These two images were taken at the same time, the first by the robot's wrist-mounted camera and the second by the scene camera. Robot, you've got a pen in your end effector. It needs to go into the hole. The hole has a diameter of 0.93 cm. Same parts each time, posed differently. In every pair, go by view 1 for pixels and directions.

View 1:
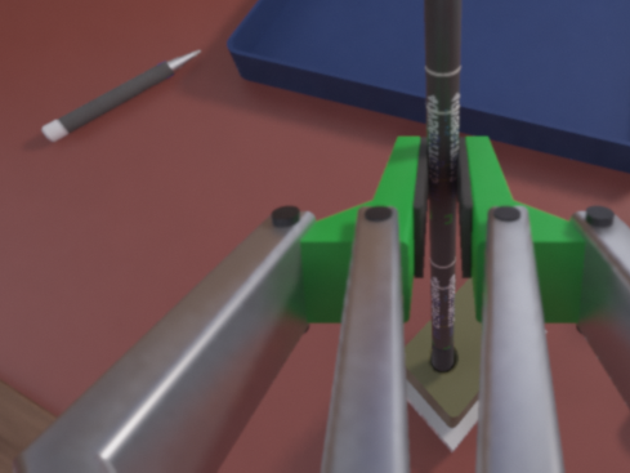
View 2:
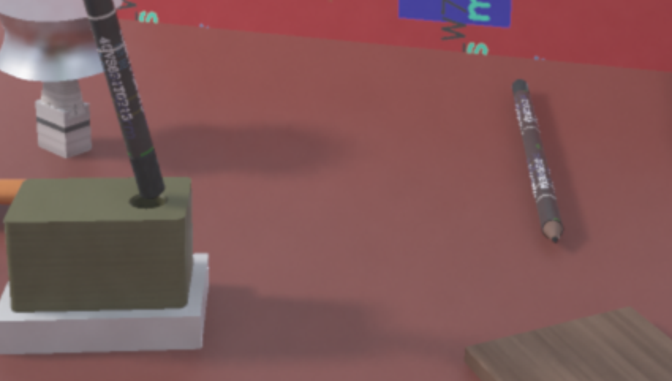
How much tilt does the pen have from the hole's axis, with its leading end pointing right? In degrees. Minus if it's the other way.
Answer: 0
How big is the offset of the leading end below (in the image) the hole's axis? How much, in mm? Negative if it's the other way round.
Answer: 2
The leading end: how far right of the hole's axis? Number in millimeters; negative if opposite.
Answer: 0
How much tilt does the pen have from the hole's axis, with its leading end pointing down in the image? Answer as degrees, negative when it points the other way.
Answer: 15

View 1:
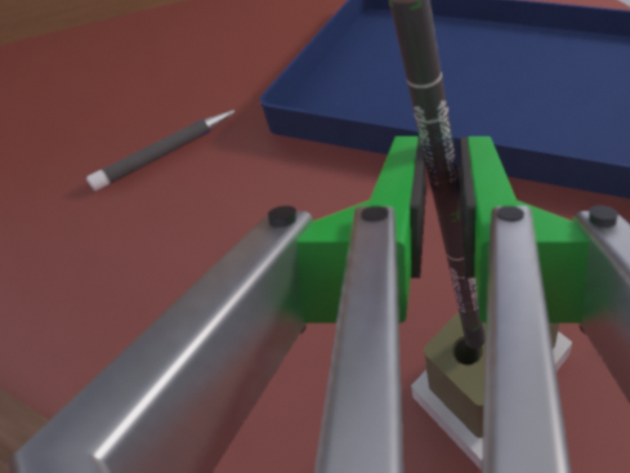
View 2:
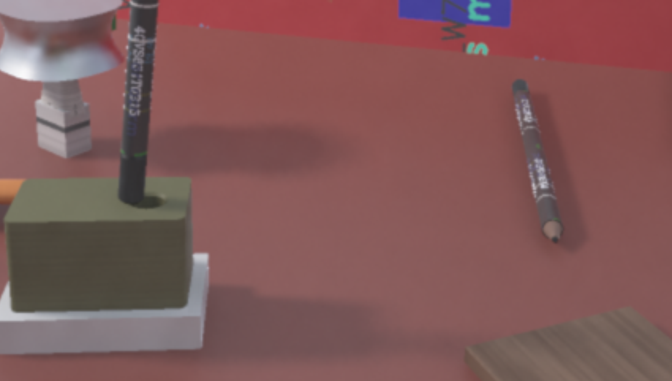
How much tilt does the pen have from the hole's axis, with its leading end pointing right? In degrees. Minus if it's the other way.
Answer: 5
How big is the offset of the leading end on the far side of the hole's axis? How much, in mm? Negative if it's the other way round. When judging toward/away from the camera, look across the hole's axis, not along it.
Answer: 4
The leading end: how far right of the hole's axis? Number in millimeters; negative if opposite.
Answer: 3
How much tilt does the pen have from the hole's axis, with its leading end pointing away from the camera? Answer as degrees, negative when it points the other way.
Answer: 3

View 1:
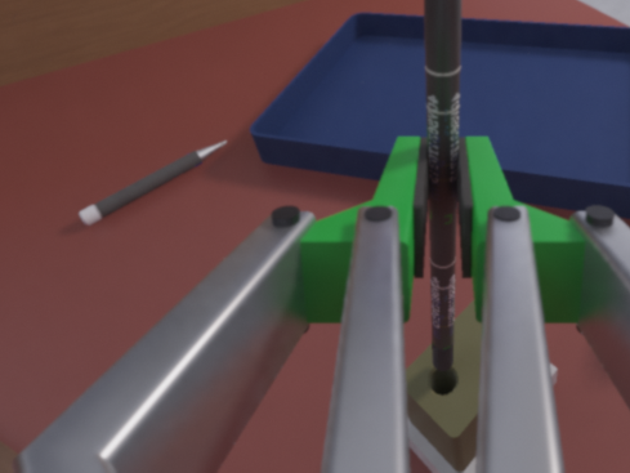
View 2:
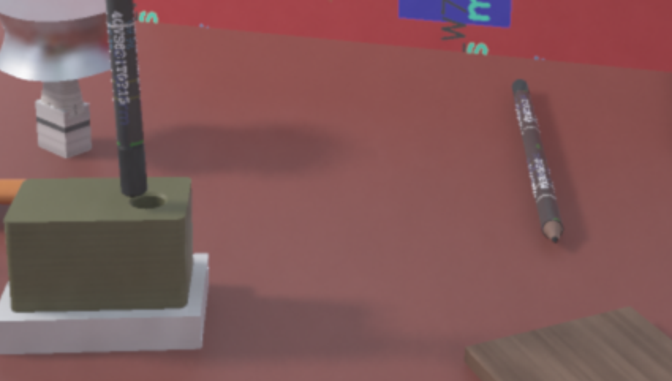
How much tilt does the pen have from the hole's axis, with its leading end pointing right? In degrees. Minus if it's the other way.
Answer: -5
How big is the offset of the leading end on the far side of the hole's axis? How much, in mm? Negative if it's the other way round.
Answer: 4
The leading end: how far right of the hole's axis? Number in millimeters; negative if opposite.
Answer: 1
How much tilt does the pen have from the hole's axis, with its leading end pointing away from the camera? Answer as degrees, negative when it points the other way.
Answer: 2
